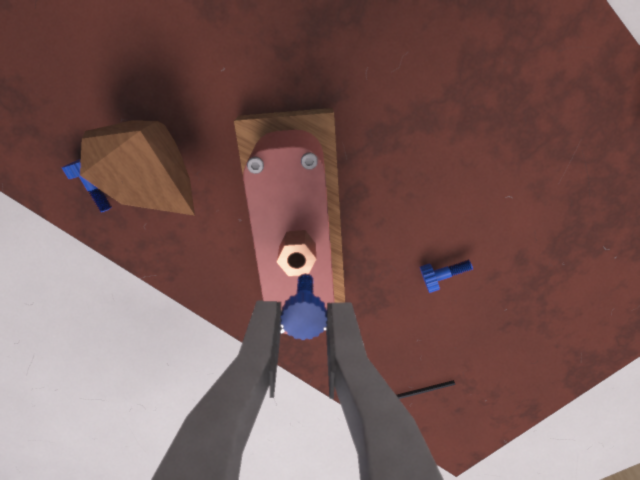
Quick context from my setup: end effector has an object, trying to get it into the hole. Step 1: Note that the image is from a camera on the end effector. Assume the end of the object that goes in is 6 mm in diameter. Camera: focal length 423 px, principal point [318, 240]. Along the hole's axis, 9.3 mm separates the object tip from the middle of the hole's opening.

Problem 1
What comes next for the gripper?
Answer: Shift the object 4 mm to the left and 3 mm nearer to the camera. Then guide it straight in.
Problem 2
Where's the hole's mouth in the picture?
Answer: [296, 260]
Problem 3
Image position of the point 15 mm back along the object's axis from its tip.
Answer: [304, 303]
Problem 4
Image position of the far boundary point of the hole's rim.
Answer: [296, 268]
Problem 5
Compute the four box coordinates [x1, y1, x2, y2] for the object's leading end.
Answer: [297, 272, 313, 286]
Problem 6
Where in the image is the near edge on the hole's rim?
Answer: [296, 252]
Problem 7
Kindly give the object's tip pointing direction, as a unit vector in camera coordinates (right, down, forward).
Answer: [-0.01, -0.44, 0.90]
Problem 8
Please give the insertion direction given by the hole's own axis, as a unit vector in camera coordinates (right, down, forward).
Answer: [-0.02, -0.44, 0.90]
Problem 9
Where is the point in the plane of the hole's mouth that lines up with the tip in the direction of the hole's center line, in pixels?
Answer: [305, 267]
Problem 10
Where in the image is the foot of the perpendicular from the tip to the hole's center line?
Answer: [295, 273]
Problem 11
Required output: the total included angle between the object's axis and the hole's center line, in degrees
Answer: 0.5
